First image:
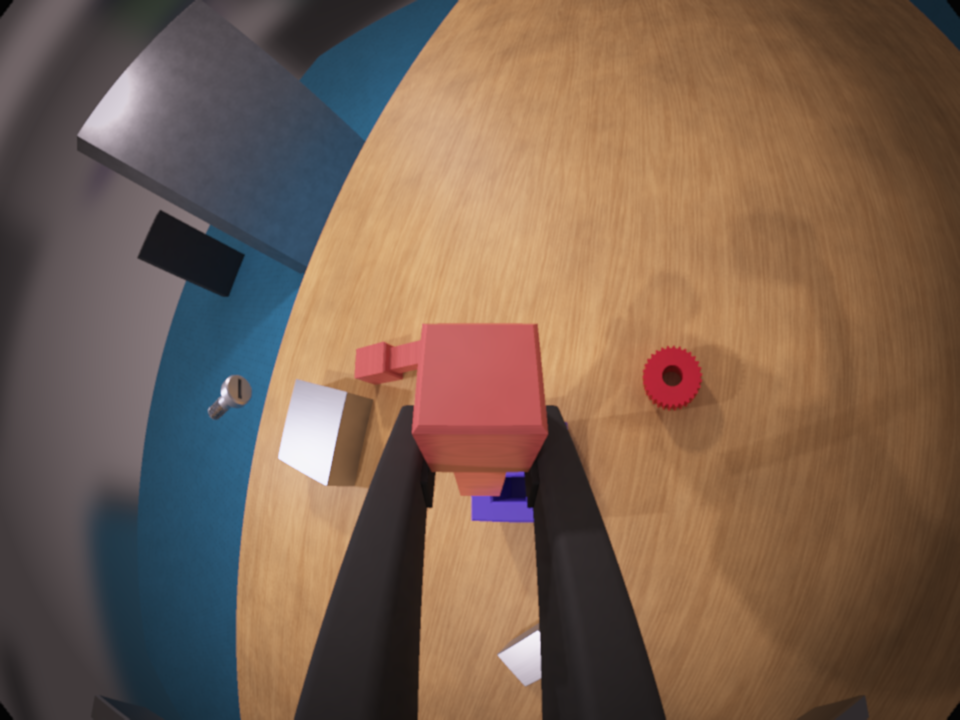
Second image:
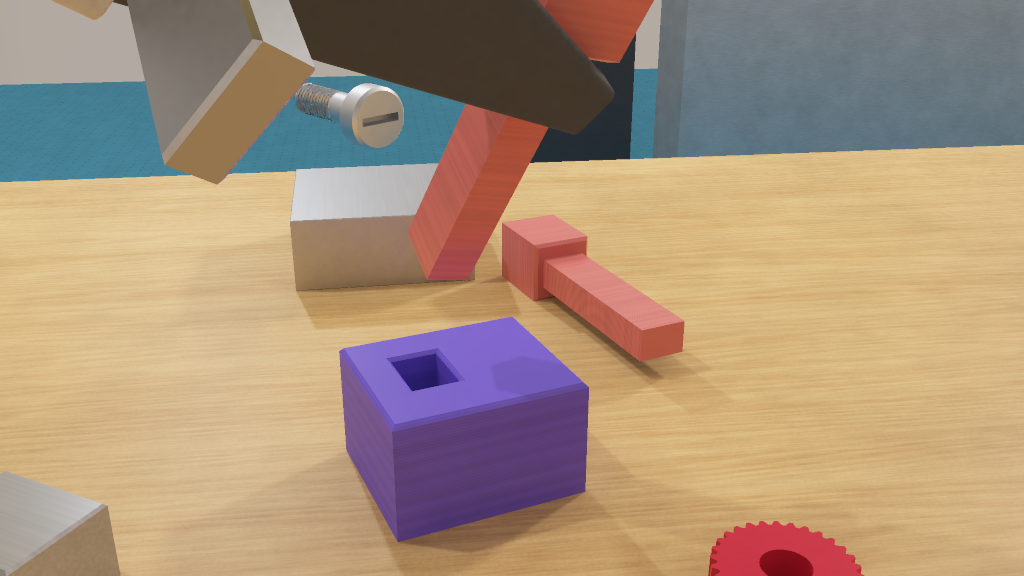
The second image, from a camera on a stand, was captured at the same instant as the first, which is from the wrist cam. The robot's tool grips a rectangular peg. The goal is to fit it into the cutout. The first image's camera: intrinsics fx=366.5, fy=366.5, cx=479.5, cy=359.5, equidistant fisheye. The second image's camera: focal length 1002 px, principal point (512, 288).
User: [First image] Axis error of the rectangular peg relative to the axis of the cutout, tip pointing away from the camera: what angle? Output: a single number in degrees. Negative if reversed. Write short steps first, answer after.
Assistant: Tip at (479, 483)
50 mm back along its center line: (479, 439)
If it were straight, that would be at (384, 487)
The difference has a component of 83.2 px toward the camera
At about 3.61 px/mm, that's 83.2 / 3.61 = 23.0 mm
Its tail end leans asin(23.0 / 50) = 27° that way, so its tip points away from the camera
=> 27

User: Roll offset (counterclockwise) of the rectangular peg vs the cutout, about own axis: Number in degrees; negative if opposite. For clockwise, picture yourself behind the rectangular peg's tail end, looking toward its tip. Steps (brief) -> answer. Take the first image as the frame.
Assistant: Across its tip, its midline runs from (460, 483) to (499, 483)
Matched to the cutout, that would run from (460, 482) to (499, 483)
So it's rolled about 2° counterclockwise
=> 2

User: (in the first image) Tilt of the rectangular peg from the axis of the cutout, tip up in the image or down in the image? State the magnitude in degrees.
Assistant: Down, 11°

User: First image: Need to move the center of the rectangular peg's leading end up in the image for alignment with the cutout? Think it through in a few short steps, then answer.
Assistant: Tip at (479, 483), cutout at (508, 489)
Gap along the axis ≈ 25.4 mm
Pushed straight in, it lands at (507, 480)
Its miss has a component of 8.5 px up in the image
Scale that way ≈ 2.37 px/mm
Offset = 8.5 / 2.37 = 3.6 mm
=> No

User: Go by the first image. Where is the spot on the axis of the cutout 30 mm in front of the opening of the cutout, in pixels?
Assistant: (474, 493)

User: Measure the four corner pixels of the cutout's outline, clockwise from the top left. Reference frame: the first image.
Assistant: (491, 477), (524, 476), (525, 501), (492, 501)

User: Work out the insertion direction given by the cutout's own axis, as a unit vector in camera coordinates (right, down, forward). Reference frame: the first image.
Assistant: [0.45, 0.26, 0.85]

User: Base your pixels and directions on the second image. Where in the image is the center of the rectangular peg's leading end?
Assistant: (437, 256)

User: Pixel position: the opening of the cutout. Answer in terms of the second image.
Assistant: (424, 369)

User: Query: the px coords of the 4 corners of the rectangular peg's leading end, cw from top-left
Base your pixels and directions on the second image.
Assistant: (407, 232), (446, 233), (467, 280), (427, 279)

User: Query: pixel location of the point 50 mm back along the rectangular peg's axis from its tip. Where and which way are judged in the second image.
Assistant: (535, 57)

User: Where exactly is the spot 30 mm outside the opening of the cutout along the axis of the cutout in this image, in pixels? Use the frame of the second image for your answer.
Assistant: (420, 237)

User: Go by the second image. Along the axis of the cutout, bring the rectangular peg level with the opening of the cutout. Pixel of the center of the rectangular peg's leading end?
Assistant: (440, 365)
